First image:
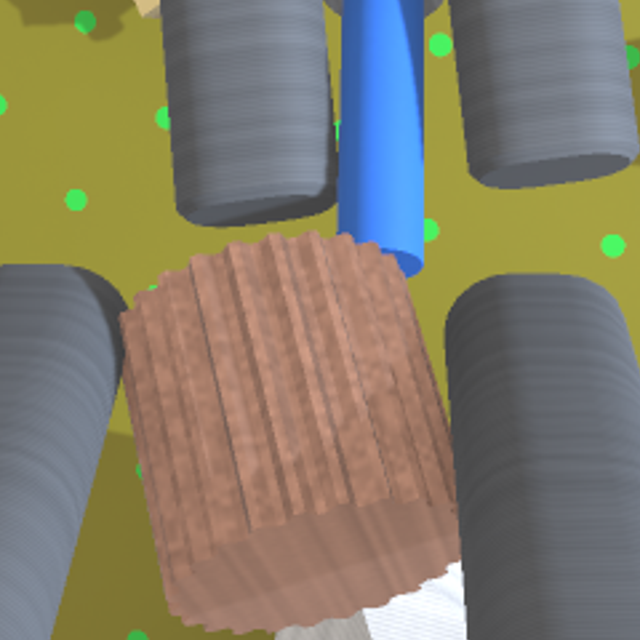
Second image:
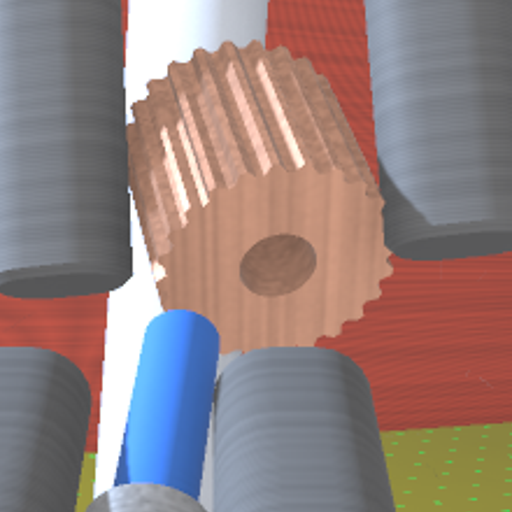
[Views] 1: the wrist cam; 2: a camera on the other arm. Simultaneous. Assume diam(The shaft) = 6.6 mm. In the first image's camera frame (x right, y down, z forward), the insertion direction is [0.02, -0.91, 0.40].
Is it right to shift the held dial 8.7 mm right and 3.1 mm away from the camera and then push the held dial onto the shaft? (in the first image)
Not yet. Swing the held dial's back end 15 degrees left and 8 degrees away from the camera, pivoting on its leading end. Then make that move, and slide it straight on.
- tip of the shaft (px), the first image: (379, 265)
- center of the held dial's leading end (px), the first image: (261, 313)
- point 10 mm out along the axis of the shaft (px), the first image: (377, 391)
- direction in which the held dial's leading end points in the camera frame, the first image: [-0.24, -0.83, 0.51]
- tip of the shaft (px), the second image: (182, 340)
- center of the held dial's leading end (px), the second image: (278, 265)
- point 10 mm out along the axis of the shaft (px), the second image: (193, 275)
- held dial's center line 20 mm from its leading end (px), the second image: (231, 138)
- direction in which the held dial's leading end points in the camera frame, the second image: [0.19, 0.64, -0.74]
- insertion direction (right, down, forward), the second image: [-0.09, 0.58, -0.81]
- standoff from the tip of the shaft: 5.3 mm
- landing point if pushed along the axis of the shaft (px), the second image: (274, 300)
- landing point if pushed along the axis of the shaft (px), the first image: (264, 246)
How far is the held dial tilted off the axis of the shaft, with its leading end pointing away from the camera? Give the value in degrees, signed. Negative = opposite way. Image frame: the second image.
3
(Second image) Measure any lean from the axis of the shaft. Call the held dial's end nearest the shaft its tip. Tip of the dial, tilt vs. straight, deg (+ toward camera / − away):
-3°
